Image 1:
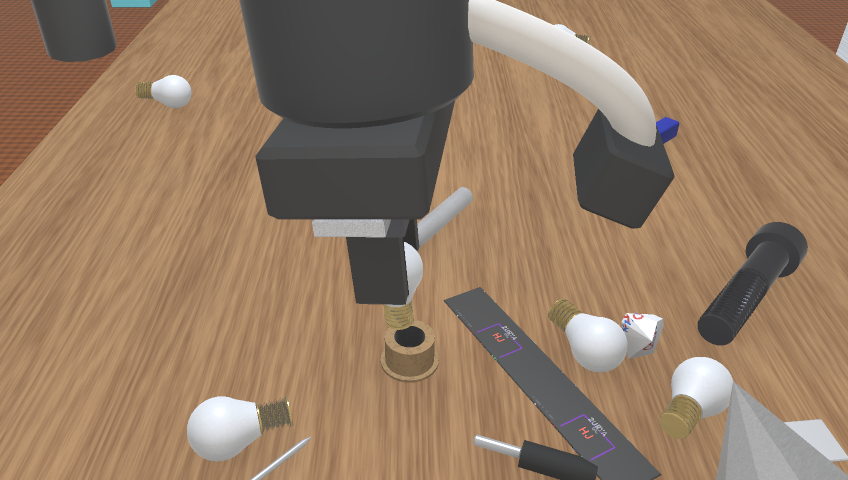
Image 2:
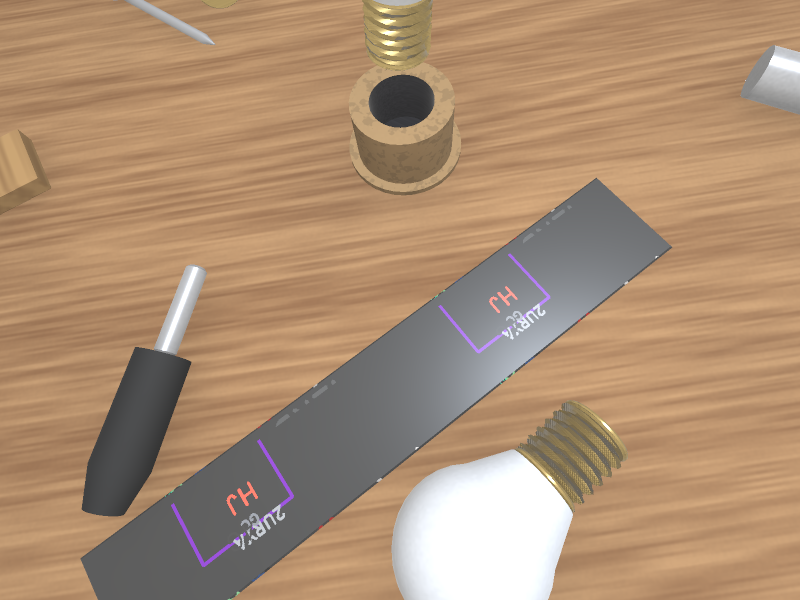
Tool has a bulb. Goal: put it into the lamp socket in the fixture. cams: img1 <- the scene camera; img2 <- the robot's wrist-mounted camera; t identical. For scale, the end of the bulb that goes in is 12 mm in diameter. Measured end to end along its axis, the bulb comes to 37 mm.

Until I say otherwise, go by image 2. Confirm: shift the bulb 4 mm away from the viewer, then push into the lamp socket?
Not yet. That move goes the wrong way. Tilt the bulb's tail end 4° to the left and 5° toward the viewer, pivoting on its leading end. Shift the bulb 4 mm toward the viewer. Then slide it straight in.
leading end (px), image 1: (399, 321)
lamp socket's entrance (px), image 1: (409, 336)
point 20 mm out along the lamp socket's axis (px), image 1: (409, 300)
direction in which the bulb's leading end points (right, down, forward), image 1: [0.08, 0.85, 0.53]
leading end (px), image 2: (397, 50)
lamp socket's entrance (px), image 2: (401, 100)
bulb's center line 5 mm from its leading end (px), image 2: (397, 23)
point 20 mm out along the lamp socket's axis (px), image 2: (393, 5)
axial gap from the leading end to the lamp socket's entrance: 8 mm
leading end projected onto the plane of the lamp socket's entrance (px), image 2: (400, 84)
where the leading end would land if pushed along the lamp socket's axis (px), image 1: (399, 335)
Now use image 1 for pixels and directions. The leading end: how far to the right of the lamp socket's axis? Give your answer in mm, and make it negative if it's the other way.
-4
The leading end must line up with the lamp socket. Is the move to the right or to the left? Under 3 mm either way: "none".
right
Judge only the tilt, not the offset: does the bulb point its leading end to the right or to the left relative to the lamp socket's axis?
right
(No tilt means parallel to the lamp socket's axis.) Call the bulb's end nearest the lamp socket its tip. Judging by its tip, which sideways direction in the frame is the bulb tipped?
Right
